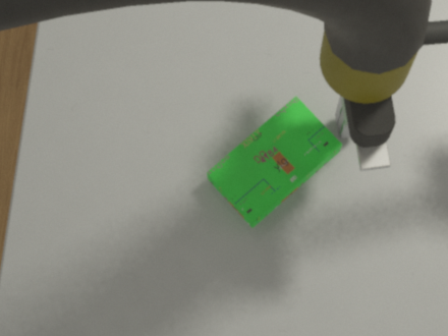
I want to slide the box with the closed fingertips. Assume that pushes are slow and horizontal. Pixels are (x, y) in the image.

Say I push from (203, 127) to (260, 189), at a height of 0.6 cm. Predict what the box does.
It slides, and turns counterclockwise by about 40° (seen from above).
